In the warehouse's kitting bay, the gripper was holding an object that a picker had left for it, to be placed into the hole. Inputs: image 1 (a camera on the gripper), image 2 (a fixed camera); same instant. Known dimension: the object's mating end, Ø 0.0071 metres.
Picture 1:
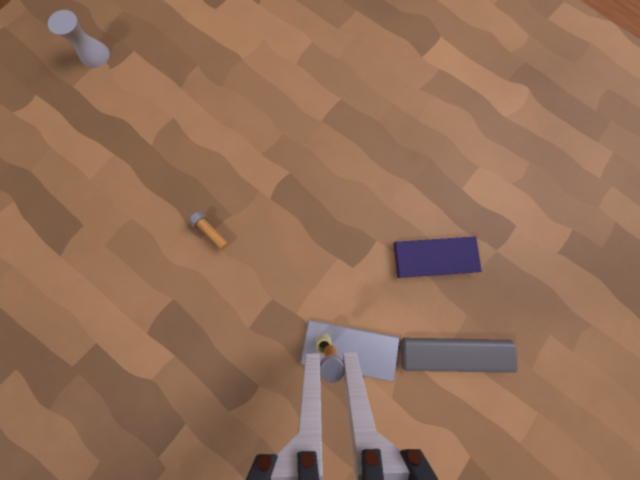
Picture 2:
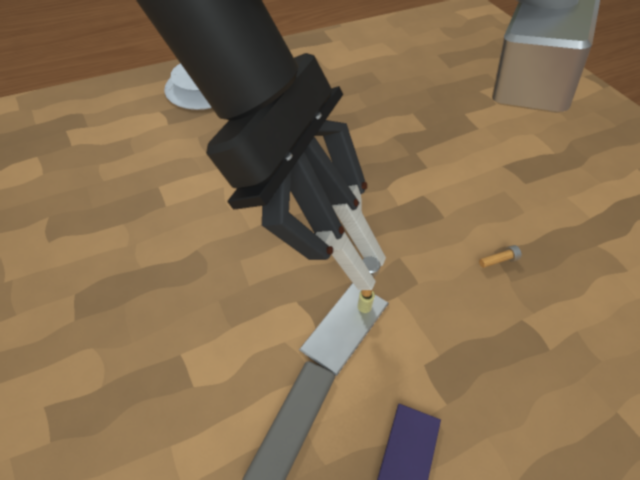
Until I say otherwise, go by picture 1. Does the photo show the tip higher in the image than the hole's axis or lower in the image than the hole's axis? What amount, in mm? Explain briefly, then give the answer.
Tip at (330, 350), hole at (324, 346)
Gap along the axis ≈ 8.3 mm
Pushed straight in, it lands at (329, 347)
Its miss has a component of 0.1 px toward the bottom of the picture
Scale that way ≈ 1.62 px/mm
Offset = 0.1 / 1.62 = 0.1 mm
=> lower, 0.1 mm

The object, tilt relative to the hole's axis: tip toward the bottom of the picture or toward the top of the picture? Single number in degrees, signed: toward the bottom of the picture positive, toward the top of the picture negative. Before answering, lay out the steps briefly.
Tip at (330, 350)
30 mm back along its center line: (332, 369)
If it were straight, that would be at (333, 366)
The difference has a component of 2.9 px toward the bottom of the picture
At about 2.11 px/mm, that's 2.9 / 2.11 = 1.4 mm
Its tail end leans asin(1.4 / 30) = 3° that way, so its tip points toward the top of the picture
=> -3

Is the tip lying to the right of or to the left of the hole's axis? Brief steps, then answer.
Tip at (330, 350), hole at (324, 346)
Gap along the axis ≈ 8.3 mm
Pushed straight in, it lands at (329, 347)
Its miss has a component of 5.4 px to the right
Scale that way ≈ 1.54 px/mm
Offset = 5.4 / 1.54 = 3.5 mm
=> right

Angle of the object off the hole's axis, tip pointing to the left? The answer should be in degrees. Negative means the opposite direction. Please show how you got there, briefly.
Tip at (330, 350)
30 mm back along its center line: (332, 369)
If it were straight, that would be at (333, 366)
The difference has a component of 1.3 px to the left
At about 1.99 px/mm, that's 1.3 / 1.99 = 0.7 mm
Its tail end leans asin(0.7 / 30) = 1° that way, so its tip points to the right
=> -1
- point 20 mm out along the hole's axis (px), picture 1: (325, 355)
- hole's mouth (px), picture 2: (367, 294)
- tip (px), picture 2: (366, 292)
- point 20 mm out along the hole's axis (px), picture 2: (370, 278)
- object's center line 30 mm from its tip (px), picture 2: (370, 265)
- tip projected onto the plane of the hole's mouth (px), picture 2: (365, 298)

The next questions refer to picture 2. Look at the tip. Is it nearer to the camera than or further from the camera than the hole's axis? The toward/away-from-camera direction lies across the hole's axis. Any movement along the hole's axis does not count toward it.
nearer

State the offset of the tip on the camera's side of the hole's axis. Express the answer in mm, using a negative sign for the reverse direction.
3.4
